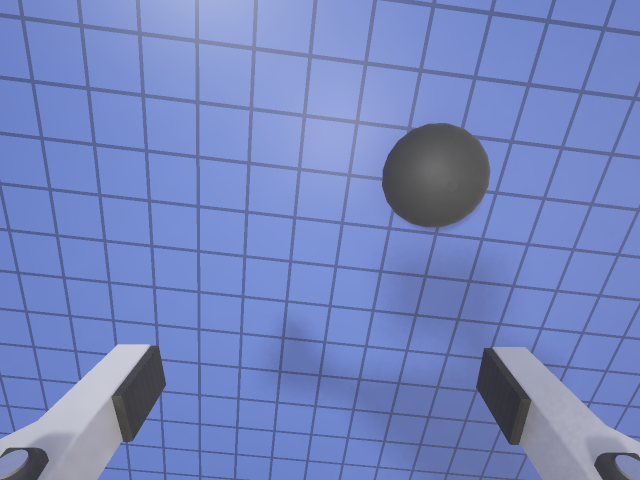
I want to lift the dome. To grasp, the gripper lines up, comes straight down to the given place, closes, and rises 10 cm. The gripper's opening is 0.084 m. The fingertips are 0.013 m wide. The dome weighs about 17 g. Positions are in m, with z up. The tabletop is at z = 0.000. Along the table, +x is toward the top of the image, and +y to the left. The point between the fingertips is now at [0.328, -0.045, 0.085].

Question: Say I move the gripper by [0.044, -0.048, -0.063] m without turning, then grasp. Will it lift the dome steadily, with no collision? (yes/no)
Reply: no
